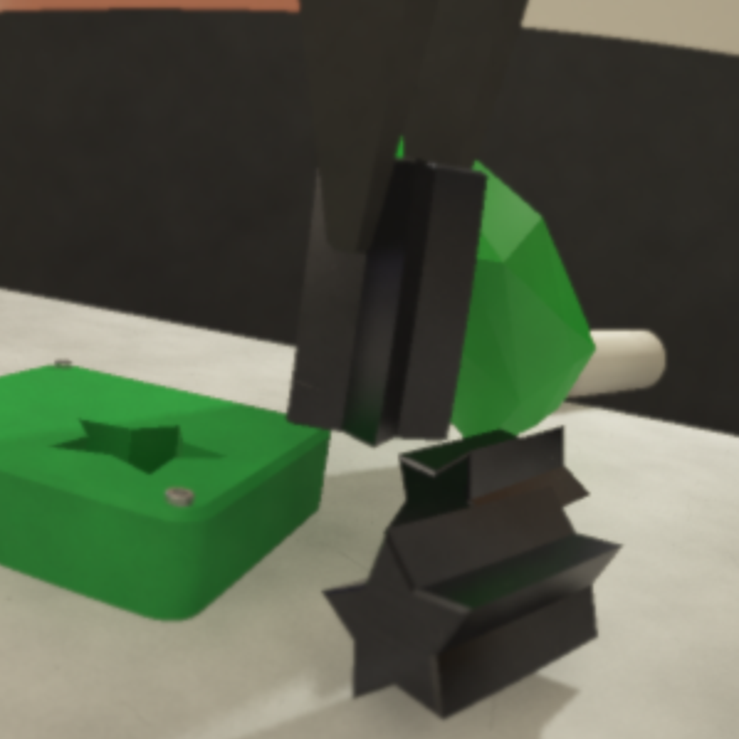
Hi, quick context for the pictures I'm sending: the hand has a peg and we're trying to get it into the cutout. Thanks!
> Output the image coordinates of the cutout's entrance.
[137, 443]
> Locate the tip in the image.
[364, 426]
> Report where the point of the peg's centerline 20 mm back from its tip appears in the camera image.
[381, 310]
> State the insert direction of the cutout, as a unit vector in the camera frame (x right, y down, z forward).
[-0.11, 0.98, 0.18]
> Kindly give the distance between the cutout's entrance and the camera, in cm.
17.5 cm
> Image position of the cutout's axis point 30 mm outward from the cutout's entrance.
[153, 288]
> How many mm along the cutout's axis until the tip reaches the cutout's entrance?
13.3 mm
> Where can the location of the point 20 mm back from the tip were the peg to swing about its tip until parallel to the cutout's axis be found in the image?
[381, 310]
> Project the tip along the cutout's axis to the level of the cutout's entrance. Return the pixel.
[351, 499]
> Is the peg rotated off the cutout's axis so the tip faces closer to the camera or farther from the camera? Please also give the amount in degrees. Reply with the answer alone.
0 degrees
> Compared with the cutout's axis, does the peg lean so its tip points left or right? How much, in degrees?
0 degrees
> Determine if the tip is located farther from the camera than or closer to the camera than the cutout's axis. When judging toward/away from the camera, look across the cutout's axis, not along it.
Closer
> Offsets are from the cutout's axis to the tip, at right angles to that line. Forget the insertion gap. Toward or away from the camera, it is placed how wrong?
Too much toward the camera
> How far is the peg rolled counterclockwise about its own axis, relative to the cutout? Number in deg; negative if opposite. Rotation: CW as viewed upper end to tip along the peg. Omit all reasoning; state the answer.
-14
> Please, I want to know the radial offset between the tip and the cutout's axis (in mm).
43.3
